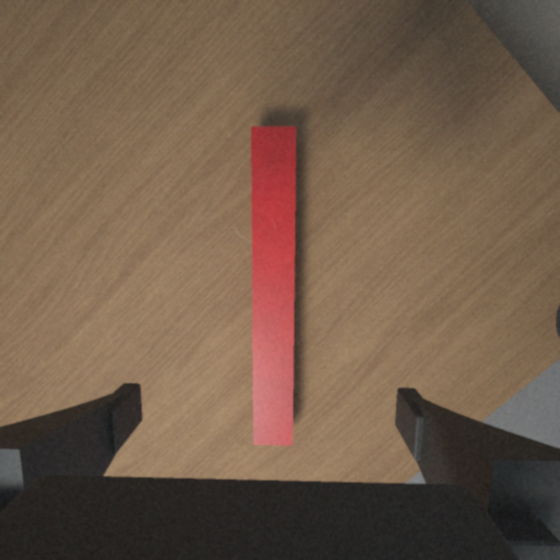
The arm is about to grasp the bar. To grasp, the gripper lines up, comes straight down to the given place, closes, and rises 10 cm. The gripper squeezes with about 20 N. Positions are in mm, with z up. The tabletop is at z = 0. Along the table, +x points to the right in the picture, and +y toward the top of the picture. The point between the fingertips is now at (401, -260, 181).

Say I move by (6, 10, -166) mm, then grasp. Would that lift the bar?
Yes.

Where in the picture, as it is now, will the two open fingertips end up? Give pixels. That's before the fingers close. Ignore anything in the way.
(232, 294) and (340, 296)

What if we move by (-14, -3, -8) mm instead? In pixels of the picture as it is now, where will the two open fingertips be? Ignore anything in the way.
(117, 398) and (353, 402)

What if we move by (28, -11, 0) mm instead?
(216, 430) and (469, 435)

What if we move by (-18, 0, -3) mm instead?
(99, 397) and (345, 402)

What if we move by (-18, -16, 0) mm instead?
(99, 439) and (345, 444)

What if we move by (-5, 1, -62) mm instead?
(181, 343) and (349, 345)

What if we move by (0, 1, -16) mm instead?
(159, 379) and (382, 383)

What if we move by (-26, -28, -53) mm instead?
(143, 398) and (314, 401)
